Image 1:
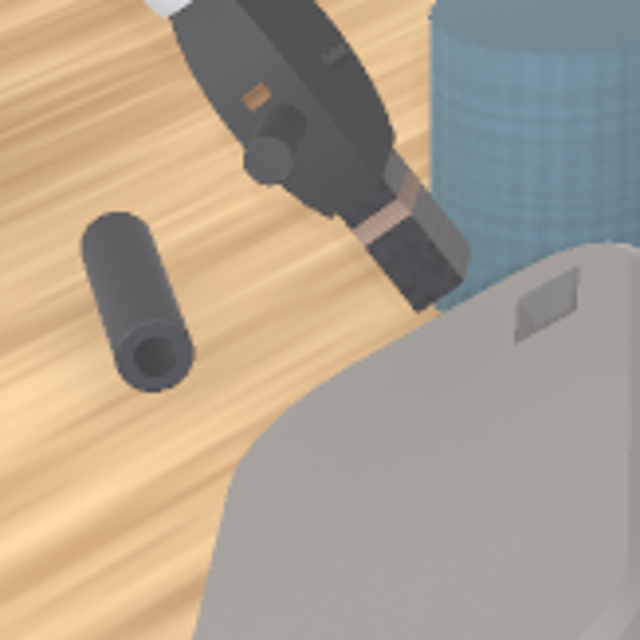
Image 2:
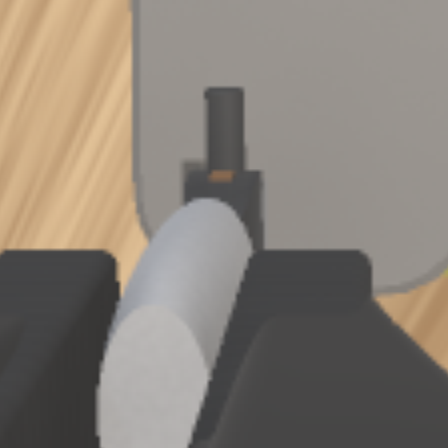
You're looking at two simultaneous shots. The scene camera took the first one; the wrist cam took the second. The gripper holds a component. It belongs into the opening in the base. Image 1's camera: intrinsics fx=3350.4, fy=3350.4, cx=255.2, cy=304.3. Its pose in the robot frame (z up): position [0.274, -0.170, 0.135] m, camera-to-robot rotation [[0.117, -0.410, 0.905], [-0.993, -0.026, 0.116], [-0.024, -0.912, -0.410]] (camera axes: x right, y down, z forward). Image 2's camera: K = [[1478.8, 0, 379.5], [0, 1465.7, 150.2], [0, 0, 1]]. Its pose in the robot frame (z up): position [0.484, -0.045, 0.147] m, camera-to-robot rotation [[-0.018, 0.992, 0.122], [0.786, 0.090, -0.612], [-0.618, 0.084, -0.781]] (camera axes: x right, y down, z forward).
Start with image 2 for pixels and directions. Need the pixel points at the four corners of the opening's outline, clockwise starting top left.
(181, 160), (229, 161), (230, 236), (181, 235)

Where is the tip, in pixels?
(246, 211)

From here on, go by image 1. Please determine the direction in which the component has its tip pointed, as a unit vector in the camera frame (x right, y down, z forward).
[0.62, 0.76, 0.19]

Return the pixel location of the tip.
(445, 281)

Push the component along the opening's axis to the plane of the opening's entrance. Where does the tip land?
(483, 336)

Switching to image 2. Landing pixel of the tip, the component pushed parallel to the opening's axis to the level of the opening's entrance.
(256, 203)

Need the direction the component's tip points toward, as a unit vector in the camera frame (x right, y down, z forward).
[0.01, -0.19, 0.98]

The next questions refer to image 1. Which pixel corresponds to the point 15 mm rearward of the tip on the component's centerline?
(326, 130)

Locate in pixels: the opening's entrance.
(546, 304)

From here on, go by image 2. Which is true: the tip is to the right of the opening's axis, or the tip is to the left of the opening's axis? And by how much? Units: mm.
6 mm right

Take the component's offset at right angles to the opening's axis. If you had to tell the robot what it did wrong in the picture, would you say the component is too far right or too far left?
I'd say it's too far right.

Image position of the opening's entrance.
(205, 198)

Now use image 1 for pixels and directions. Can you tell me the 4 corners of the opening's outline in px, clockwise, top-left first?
(517, 298), (578, 264), (577, 310), (514, 345)

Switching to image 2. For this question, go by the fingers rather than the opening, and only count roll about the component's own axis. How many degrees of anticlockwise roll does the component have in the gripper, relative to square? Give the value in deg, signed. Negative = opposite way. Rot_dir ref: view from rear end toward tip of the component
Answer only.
0.0

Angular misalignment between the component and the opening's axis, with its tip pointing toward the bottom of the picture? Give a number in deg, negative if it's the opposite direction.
-4.4

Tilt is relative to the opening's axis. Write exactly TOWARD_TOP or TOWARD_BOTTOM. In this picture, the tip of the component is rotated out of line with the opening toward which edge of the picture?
TOWARD_TOP

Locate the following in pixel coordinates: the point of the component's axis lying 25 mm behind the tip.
(219, 273)

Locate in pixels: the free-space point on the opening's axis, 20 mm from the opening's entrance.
(161, 227)
